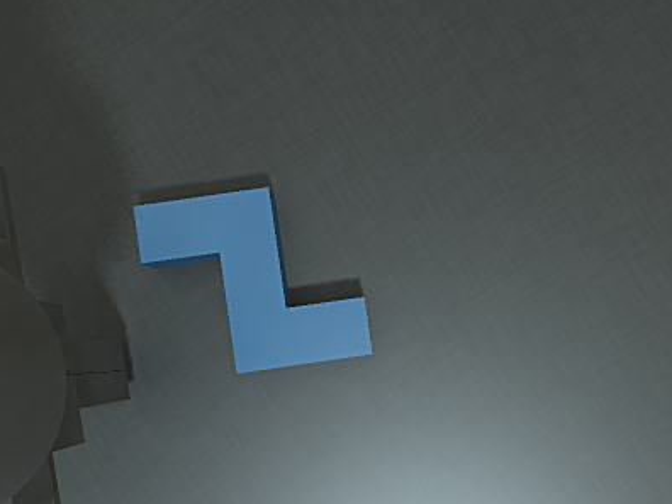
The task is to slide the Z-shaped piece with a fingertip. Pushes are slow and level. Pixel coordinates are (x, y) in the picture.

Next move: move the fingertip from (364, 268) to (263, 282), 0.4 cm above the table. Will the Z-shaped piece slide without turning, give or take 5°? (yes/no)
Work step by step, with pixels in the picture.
In the picture, it goes mostly left.
The center of mass is at (256, 282).
The push's line passes through the center of mass.
Pushing left, through the center of mass, slides it with almost no turn.
Answer: yes
